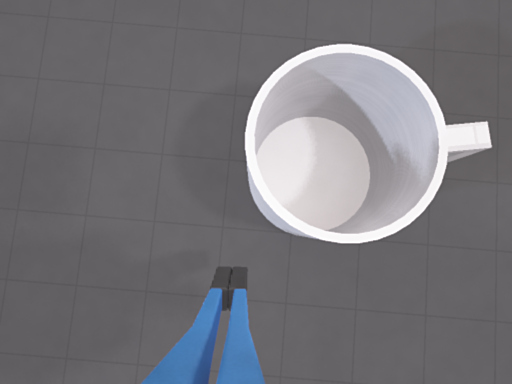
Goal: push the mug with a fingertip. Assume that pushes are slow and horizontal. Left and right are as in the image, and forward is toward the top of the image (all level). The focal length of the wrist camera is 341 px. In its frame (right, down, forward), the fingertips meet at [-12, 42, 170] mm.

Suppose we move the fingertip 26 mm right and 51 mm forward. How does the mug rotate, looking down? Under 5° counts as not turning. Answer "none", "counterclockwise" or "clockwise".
clockwise

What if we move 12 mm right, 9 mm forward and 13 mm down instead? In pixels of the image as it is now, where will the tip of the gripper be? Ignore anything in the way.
[255, 255]

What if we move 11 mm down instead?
[233, 273]

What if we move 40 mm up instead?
[225, 290]

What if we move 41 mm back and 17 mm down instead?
[233, 350]

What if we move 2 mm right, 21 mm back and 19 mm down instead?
[237, 309]

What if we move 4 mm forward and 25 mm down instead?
[234, 263]

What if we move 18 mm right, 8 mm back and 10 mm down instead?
[268, 288]

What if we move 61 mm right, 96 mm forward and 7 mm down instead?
[344, 96]
